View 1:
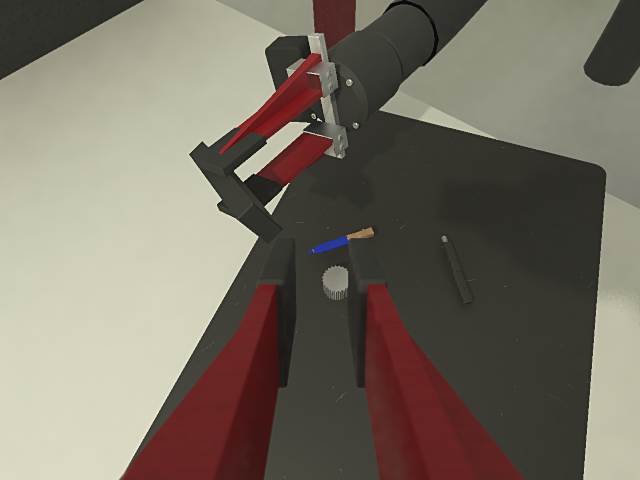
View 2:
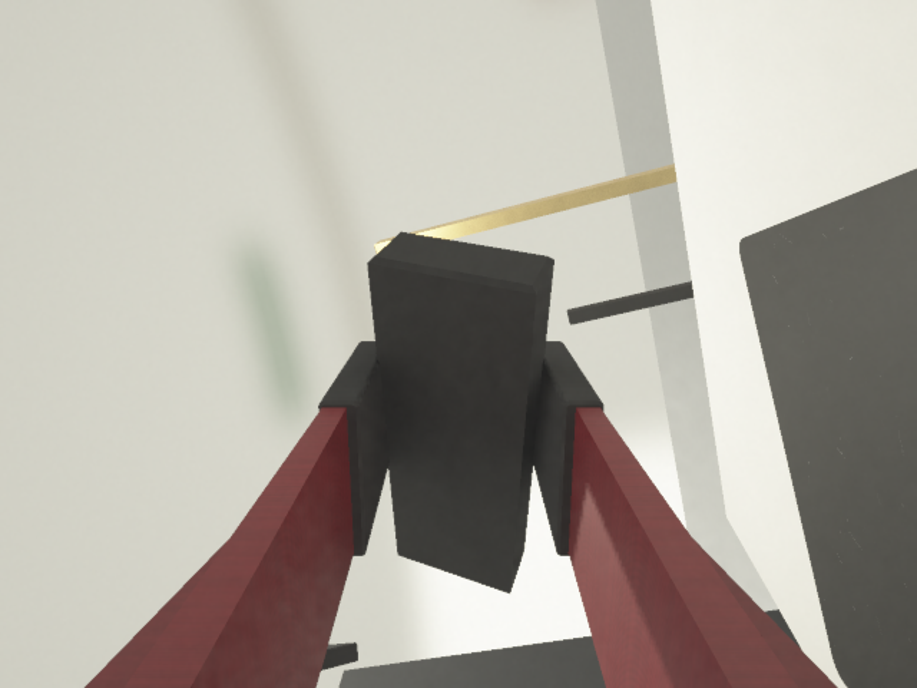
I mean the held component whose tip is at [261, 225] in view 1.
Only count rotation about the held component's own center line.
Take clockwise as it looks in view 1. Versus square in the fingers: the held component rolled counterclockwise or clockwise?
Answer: Counterclockwise
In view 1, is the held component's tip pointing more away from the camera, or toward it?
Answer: Toward
